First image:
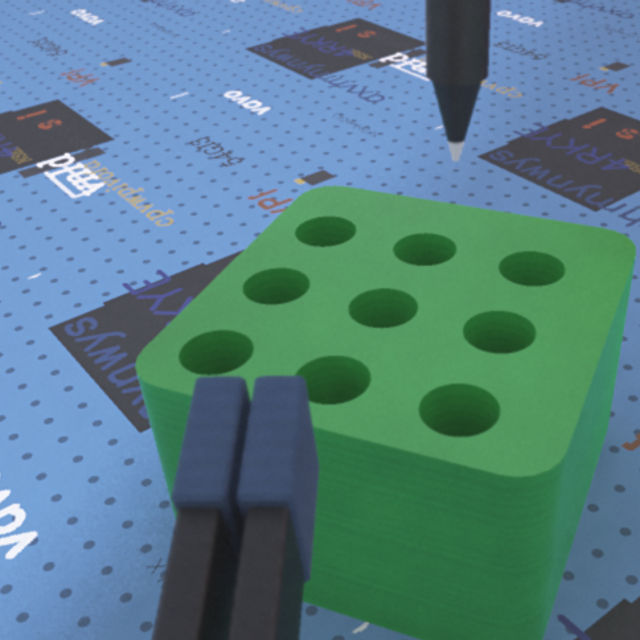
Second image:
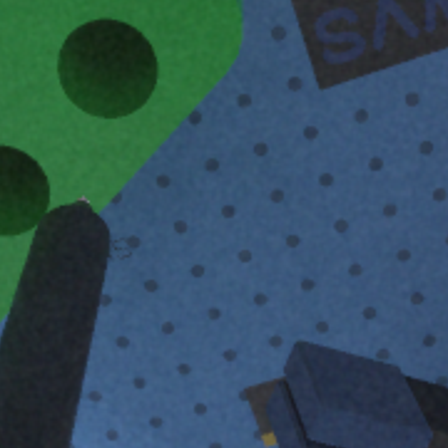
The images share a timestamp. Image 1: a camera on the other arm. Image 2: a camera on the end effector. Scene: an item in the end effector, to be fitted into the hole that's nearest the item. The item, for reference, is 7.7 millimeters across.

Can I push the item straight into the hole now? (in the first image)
Yes. It's lined up and straight, so push it straight in.
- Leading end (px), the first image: (455, 160)
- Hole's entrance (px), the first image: (459, 409)
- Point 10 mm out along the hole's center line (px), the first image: (460, 360)
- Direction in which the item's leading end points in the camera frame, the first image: [0.03, 0.79, 0.61]
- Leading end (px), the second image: (83, 200)
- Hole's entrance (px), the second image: (107, 69)
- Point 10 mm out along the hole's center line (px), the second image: (101, 91)
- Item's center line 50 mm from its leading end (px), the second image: (23, 427)
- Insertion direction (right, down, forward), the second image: [0.02, -0.51, 0.86]
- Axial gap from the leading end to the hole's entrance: 44 mm
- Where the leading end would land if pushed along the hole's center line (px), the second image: (114, 82)
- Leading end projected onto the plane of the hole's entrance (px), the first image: (451, 415)
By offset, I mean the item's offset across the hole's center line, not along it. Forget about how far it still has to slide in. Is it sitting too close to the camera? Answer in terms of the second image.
No
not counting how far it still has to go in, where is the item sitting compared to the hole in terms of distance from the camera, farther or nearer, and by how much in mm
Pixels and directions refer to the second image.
farther, 1 mm
